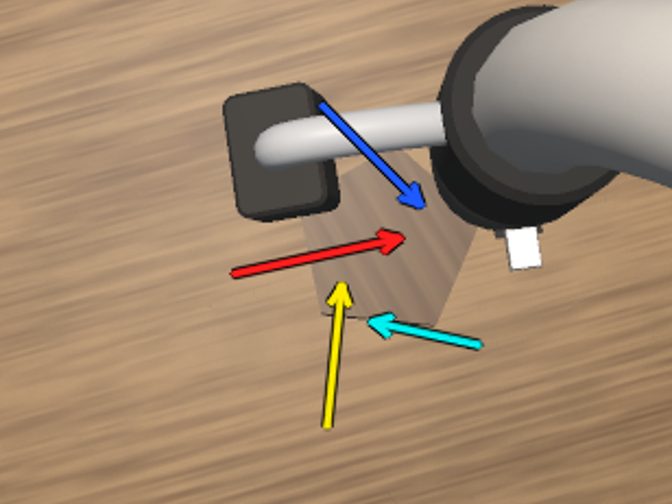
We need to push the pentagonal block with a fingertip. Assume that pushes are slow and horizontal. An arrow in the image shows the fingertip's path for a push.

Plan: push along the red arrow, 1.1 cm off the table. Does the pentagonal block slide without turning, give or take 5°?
Yes.

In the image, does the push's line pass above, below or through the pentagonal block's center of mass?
Through it

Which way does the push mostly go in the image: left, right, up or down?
right

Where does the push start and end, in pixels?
From [234, 273] to [399, 238]
